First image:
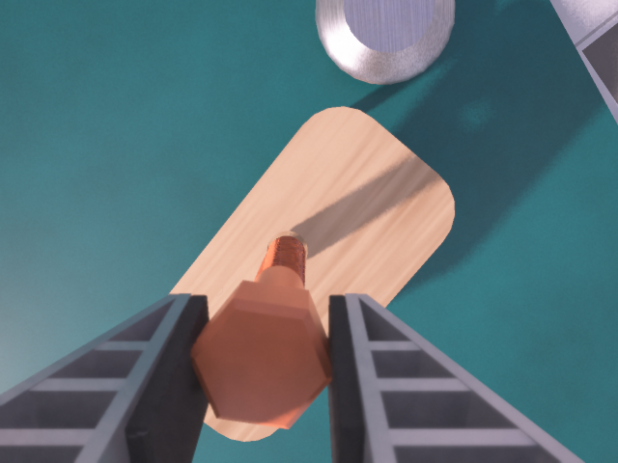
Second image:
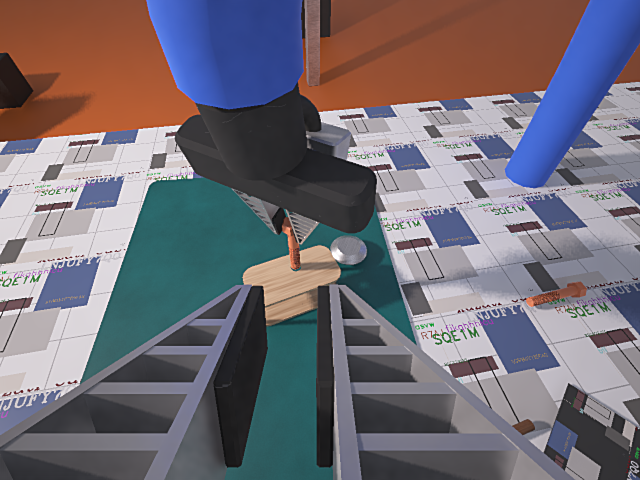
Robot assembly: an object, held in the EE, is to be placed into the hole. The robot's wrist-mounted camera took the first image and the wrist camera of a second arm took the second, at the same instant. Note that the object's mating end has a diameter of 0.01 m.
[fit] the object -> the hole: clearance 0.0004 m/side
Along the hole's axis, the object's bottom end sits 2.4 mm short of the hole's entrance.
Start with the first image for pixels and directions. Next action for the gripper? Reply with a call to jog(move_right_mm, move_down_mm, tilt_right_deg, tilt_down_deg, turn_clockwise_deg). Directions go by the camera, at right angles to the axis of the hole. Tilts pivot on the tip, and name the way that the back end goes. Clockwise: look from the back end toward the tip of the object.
jog(0.1, -0.2, 0, 0, 0)
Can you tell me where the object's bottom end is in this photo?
(286, 253)
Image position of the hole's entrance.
(287, 251)
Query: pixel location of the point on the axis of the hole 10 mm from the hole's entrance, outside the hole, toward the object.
(285, 259)
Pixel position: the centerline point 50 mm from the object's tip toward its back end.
(271, 322)
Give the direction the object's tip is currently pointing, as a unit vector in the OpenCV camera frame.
[0.00, -0.16, 0.99]
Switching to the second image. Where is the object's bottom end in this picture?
(295, 265)
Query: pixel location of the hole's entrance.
(296, 266)
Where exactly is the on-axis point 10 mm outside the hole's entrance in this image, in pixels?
(295, 261)
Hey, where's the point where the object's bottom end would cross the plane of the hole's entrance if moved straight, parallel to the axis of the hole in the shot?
(295, 267)
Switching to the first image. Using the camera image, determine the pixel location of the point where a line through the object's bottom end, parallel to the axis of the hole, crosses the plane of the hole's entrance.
(287, 251)
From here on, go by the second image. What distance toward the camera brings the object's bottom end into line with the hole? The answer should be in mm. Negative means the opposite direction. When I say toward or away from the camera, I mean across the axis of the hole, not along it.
-0.1
